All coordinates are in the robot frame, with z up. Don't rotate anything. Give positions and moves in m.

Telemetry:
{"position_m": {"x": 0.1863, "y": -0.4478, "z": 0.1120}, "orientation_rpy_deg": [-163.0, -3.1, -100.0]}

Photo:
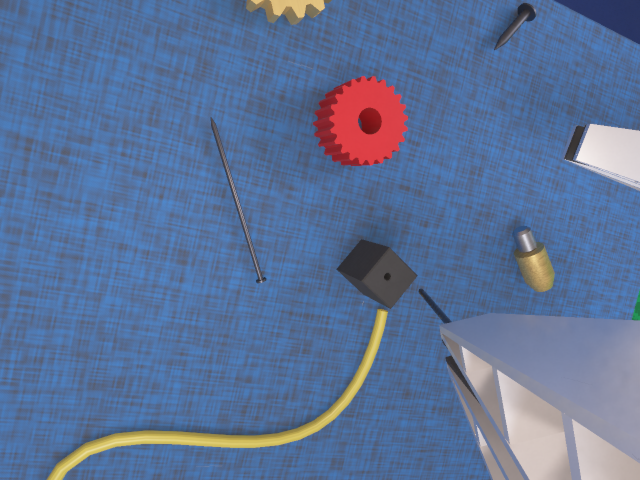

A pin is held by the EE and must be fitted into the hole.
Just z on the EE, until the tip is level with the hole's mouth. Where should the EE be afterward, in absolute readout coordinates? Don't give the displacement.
{"x": 0.1863, "y": -0.4478, "z": 0.0869}
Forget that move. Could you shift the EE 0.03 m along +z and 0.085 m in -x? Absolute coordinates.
{"x": 0.1013, "y": -0.4478, "z": 0.1420}
